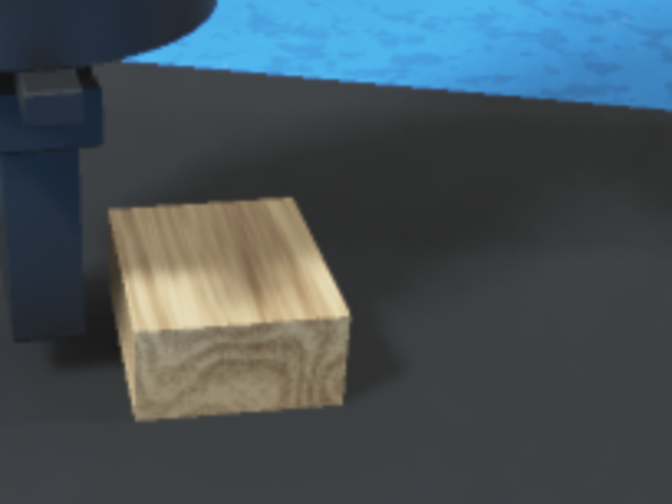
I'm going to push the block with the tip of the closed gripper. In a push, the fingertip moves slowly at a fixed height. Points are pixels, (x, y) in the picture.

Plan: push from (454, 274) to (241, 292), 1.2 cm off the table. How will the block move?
It slides along with almost no turn.
